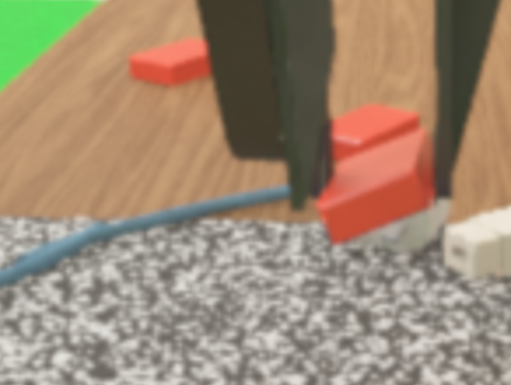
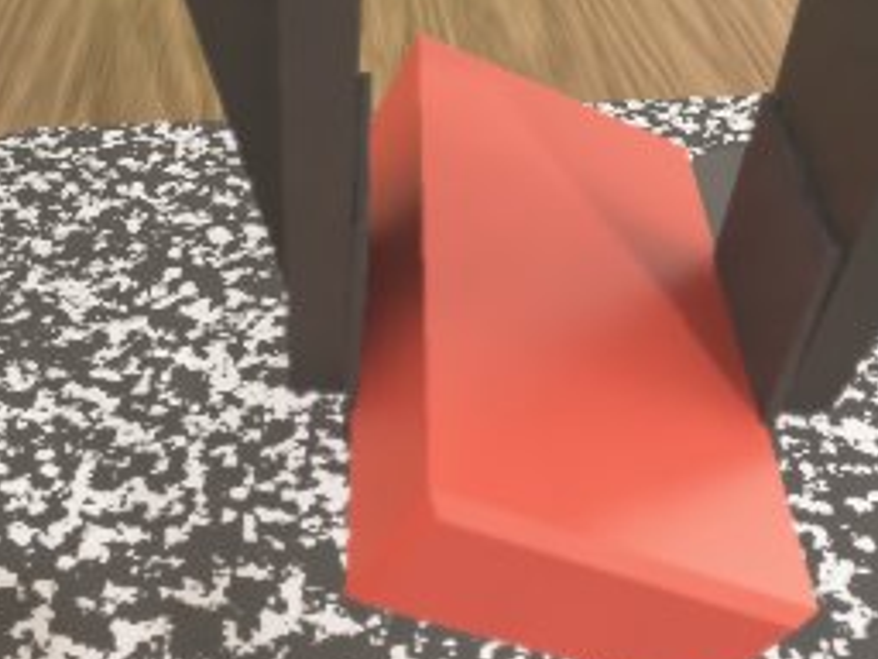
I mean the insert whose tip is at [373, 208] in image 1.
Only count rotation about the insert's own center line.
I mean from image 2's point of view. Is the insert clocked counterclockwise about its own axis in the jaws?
no
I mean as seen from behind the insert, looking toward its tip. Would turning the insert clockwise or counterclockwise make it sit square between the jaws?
counterclockwise
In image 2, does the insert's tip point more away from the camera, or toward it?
away
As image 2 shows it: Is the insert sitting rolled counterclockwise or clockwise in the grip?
clockwise
